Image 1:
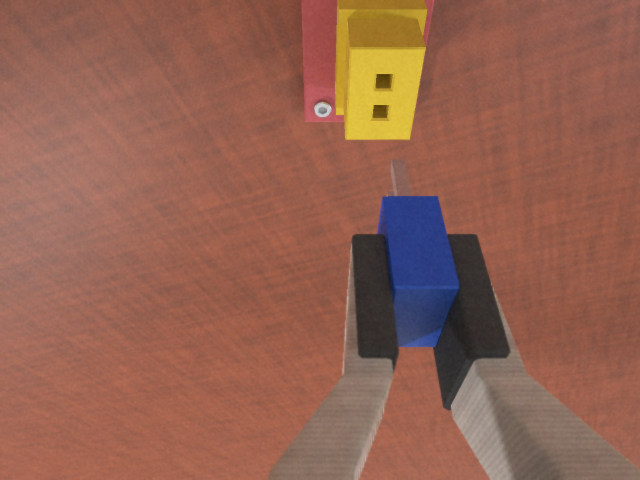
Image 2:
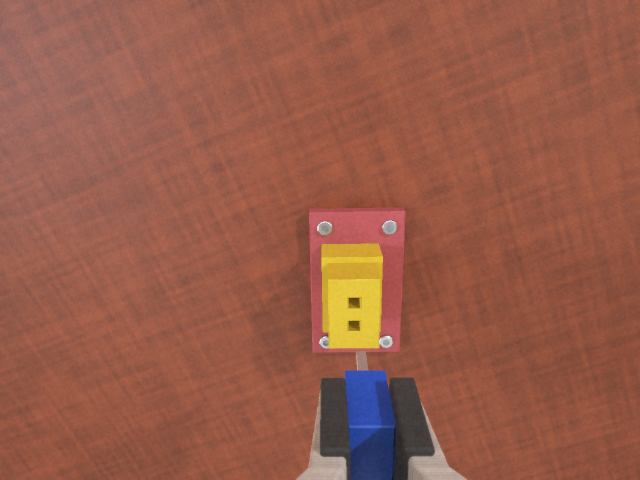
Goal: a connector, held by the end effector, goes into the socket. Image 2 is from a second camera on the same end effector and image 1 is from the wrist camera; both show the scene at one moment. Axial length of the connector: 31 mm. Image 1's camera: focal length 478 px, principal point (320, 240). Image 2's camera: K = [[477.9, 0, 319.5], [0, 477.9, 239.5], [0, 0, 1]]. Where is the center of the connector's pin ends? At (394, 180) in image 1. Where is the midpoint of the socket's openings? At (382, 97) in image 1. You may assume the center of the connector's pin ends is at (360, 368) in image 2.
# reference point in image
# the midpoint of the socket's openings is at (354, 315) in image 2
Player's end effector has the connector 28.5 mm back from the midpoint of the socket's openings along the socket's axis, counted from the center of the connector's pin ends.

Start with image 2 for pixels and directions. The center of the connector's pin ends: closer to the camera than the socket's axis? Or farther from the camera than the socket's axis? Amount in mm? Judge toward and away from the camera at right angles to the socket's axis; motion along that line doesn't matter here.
0.0 mm
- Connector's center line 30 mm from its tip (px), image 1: (416, 312)
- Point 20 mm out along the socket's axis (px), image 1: (390, 152)
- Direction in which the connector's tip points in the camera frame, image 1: [-0.01, -0.75, 0.66]
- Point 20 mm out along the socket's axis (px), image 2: (358, 350)
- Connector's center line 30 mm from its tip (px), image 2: (370, 457)
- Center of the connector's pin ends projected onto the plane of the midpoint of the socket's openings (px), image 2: (354, 315)
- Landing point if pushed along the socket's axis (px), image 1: (382, 97)
